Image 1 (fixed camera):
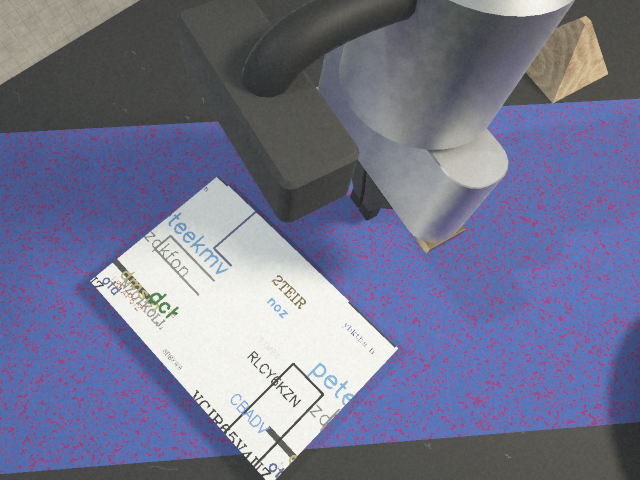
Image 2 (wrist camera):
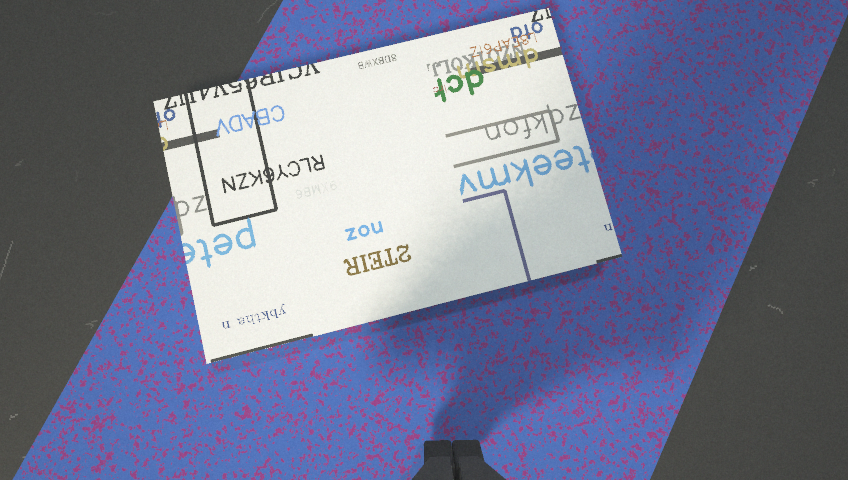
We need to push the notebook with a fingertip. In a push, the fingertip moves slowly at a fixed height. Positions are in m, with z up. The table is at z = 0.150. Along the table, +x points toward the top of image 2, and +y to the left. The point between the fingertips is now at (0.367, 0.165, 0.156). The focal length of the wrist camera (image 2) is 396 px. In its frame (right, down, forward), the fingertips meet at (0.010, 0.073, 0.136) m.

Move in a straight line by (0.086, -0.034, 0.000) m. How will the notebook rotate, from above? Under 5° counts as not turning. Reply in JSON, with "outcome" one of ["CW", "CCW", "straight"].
{"outcome": "CCW"}

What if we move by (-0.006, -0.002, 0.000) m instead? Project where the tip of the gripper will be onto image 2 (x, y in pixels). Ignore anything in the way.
(457, 470)
